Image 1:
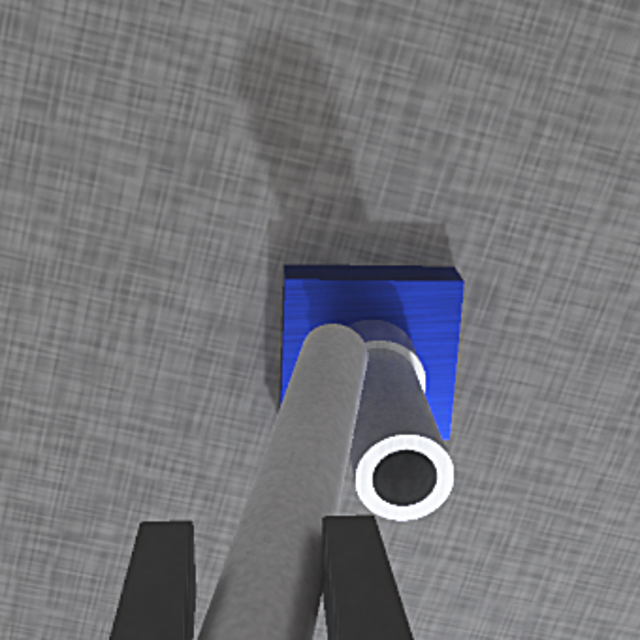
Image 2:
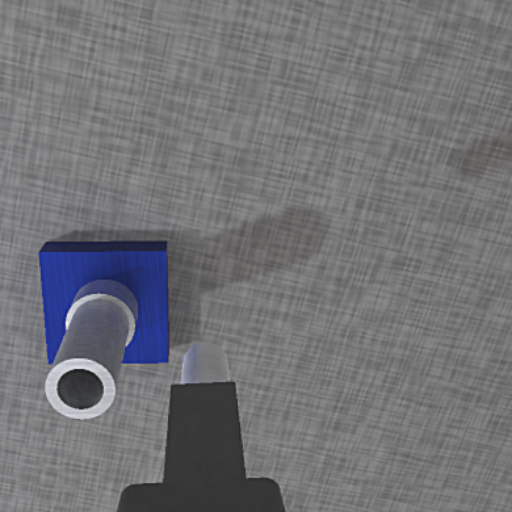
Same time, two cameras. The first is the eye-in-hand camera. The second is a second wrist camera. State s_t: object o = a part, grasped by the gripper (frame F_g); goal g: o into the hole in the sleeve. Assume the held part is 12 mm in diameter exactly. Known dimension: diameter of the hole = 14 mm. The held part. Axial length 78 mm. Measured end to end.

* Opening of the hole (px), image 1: (404, 478)
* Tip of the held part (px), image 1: (334, 354)
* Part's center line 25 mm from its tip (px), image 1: (314, 429)
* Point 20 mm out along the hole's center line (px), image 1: (423, 541)
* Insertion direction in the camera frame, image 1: [-0.02, -0.28, 0.96]
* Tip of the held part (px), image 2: (205, 364)
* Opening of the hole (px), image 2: (80, 389)
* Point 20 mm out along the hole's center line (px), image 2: (66, 433)
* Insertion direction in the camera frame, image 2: [-0.02, -0.28, 0.96]
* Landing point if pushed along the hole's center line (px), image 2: (204, 333)
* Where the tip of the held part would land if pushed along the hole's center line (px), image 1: (326, 315)

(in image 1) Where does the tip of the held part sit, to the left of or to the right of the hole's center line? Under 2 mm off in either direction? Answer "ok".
Left

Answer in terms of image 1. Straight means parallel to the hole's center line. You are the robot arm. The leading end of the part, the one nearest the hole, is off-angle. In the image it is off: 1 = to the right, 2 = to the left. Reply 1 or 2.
1

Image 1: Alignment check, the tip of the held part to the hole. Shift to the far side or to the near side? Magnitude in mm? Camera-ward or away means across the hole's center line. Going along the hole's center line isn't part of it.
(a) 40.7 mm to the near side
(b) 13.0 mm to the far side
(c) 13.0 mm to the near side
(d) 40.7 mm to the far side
d
